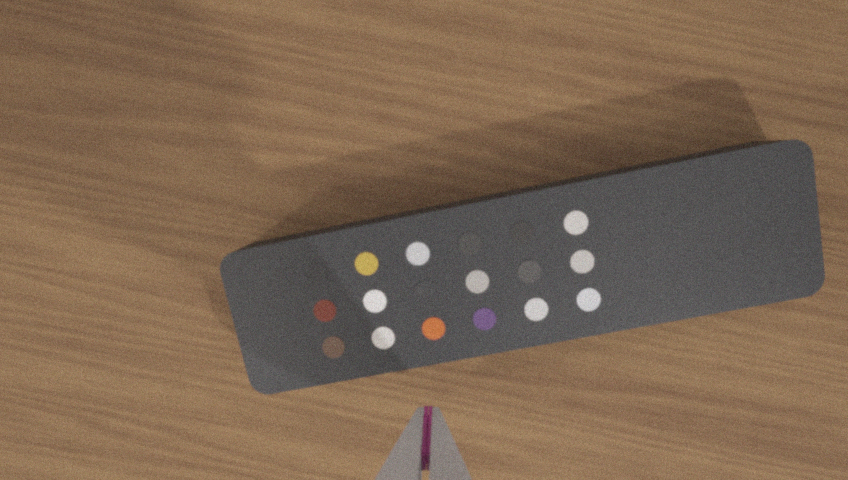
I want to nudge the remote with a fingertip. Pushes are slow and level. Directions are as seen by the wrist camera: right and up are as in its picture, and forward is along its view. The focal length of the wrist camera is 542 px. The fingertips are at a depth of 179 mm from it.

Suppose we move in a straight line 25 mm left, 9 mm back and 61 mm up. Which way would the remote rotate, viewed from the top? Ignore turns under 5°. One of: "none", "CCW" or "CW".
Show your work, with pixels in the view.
The push goes from [428, 412] to [349, 226].
In the view, it goes mostly up.
The center of mass is at [512, 267].
The push's line passes left of the center of mass.
Pushing up, left of the center of mass, turns it clockwise.
Answer: CW
